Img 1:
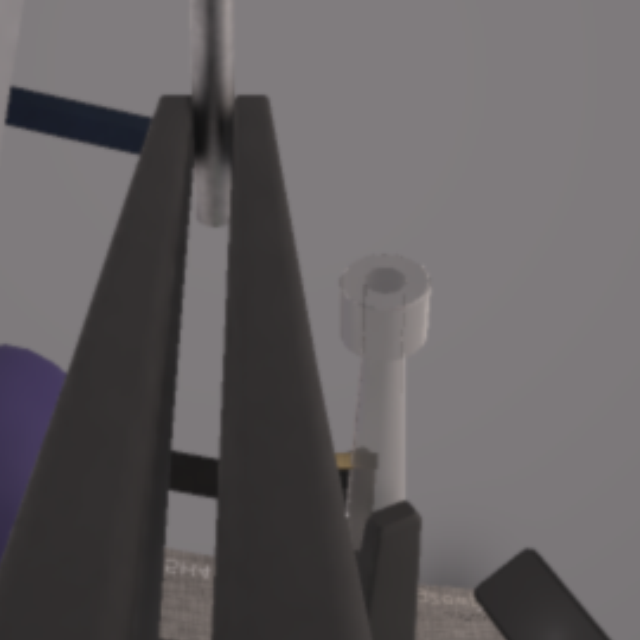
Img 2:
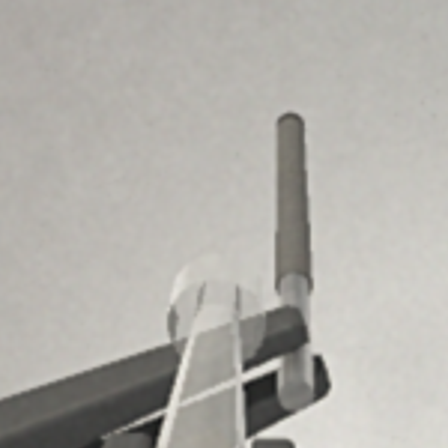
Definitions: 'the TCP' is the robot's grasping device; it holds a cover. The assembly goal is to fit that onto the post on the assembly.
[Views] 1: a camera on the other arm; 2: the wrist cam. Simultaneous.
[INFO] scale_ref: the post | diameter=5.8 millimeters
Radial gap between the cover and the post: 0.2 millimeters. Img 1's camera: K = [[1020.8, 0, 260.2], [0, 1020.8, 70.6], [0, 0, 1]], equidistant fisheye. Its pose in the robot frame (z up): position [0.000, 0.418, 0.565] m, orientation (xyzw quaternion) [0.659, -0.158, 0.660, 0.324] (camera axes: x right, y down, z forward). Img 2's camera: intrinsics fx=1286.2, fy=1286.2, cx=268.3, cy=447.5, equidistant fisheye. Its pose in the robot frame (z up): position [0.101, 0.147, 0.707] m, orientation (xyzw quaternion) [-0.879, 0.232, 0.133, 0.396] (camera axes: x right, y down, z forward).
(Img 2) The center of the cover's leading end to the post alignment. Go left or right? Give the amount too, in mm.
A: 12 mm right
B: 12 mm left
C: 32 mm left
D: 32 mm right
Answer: A

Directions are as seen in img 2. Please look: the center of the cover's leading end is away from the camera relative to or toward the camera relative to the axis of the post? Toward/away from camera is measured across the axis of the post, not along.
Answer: Toward

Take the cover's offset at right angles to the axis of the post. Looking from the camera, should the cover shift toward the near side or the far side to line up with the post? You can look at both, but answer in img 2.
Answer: Far side

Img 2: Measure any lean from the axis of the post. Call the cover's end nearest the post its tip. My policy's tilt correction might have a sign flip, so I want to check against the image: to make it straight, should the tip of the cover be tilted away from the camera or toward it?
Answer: The tip should be tilted toward the camera.

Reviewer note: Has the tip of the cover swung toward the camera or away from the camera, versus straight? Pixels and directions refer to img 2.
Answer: The tip has swung 3° away from the camera.
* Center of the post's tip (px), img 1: [215, 215]
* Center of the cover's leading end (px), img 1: [385, 280]
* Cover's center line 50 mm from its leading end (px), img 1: [376, 489]
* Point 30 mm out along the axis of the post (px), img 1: [219, 367]
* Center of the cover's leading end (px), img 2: [219, 296]
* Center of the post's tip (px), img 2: [296, 395]
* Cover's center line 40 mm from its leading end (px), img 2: [205, 423]
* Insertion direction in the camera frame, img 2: [0.01, -0.52, 0.85]
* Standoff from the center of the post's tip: 11 mm
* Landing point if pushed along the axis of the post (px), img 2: [222, 266]
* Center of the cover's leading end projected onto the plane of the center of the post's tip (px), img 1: [390, 221]
